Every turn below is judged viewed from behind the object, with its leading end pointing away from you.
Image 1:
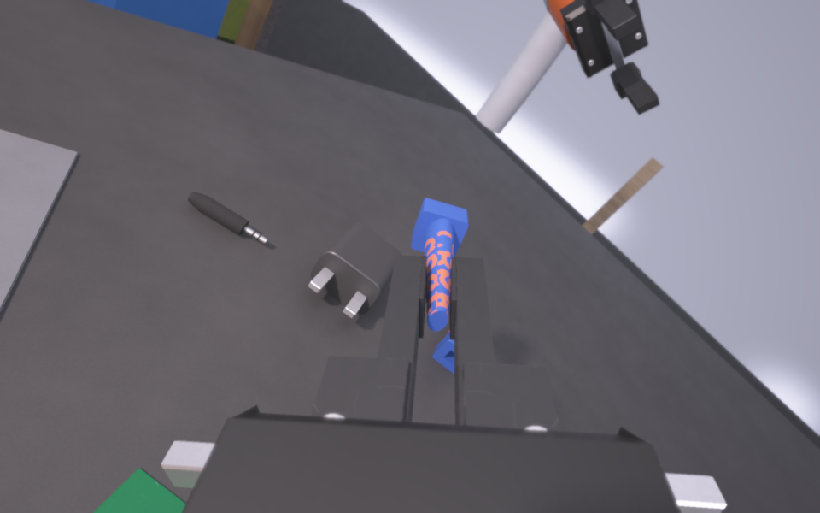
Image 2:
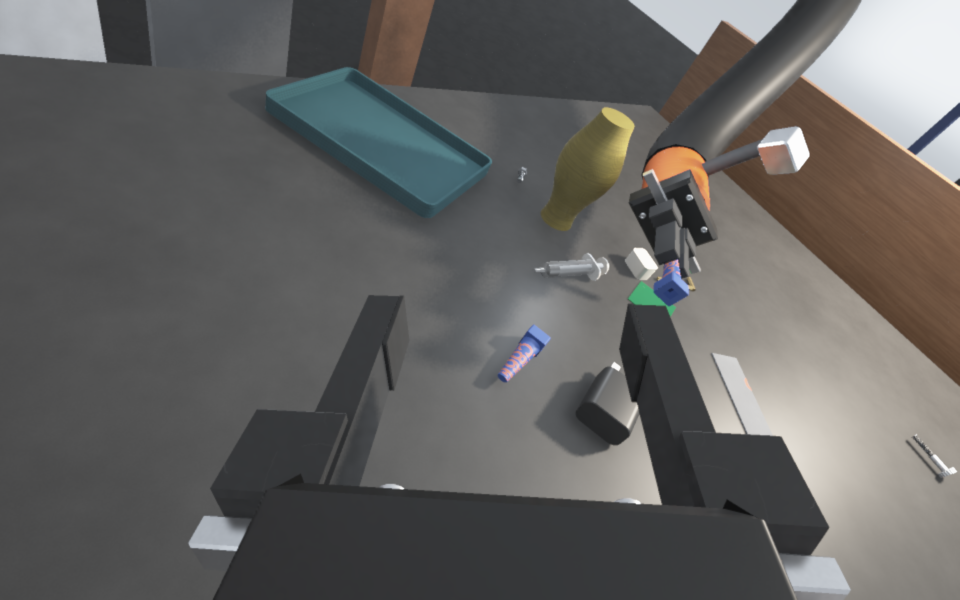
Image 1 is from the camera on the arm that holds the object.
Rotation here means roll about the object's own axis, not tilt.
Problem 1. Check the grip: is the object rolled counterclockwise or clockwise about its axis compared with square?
clockwise
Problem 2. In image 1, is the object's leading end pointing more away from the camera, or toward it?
away
